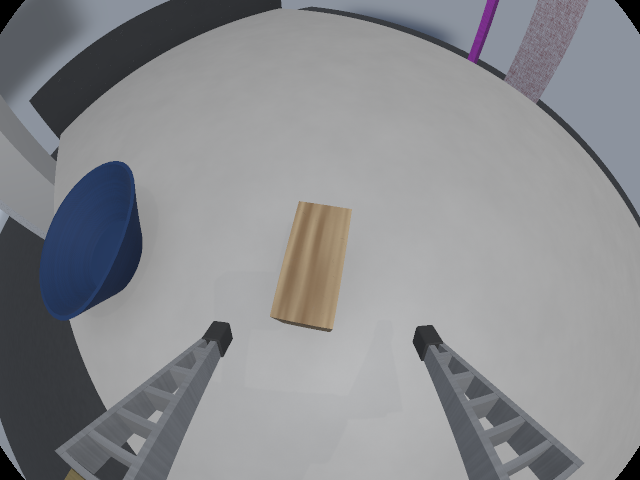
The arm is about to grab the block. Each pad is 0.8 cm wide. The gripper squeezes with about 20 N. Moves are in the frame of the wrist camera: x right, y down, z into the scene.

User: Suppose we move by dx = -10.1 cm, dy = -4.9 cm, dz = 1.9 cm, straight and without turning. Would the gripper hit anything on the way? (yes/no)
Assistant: yes
